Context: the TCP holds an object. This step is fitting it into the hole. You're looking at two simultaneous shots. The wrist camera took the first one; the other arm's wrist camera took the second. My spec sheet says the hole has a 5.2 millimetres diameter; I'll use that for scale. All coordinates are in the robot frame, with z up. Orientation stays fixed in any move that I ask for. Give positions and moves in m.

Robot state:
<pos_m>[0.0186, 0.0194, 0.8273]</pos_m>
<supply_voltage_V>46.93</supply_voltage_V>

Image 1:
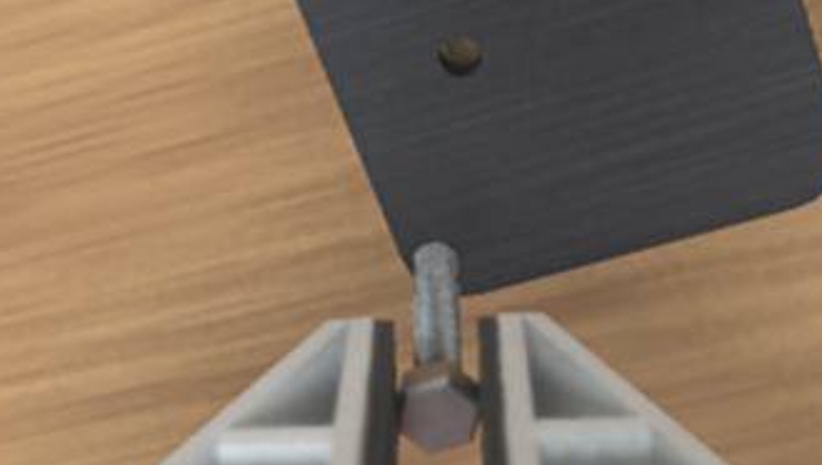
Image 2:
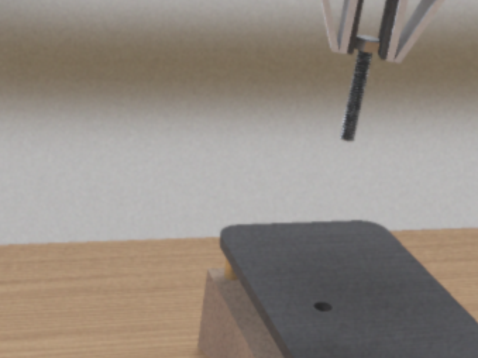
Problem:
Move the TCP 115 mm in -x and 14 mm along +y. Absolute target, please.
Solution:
[-0.0964, 0.0334, 0.8273]
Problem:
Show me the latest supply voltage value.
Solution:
46.93 V
